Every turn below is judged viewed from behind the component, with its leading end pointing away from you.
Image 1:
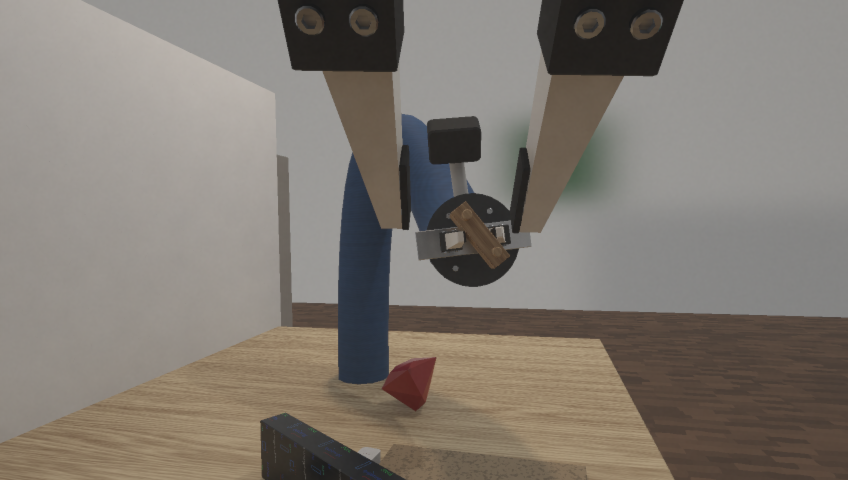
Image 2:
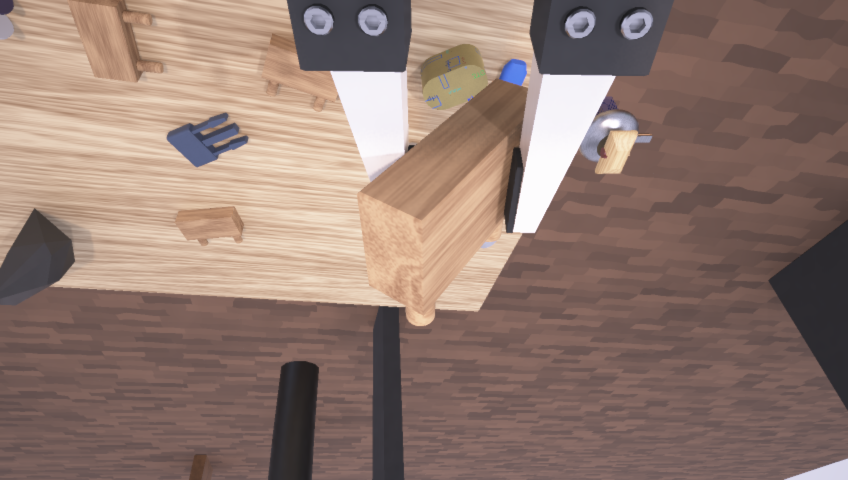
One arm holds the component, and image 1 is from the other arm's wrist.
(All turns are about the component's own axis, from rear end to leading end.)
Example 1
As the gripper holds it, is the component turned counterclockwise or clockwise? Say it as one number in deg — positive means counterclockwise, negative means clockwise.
-32
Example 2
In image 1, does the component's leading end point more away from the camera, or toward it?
toward
